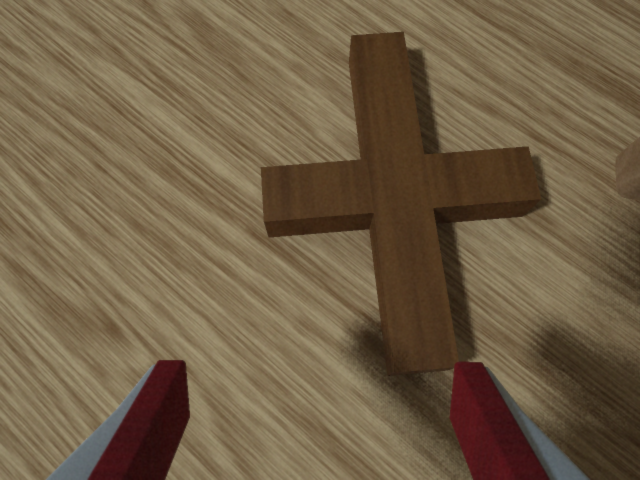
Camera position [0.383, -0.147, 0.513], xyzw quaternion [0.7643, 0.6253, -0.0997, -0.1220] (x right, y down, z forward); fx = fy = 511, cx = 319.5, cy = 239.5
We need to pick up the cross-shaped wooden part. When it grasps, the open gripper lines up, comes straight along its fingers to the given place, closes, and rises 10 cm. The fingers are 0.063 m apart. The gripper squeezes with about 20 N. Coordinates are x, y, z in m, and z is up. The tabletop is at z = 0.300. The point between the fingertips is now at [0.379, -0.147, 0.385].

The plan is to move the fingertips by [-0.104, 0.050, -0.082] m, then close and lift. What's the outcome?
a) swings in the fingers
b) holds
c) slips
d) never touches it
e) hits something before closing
e
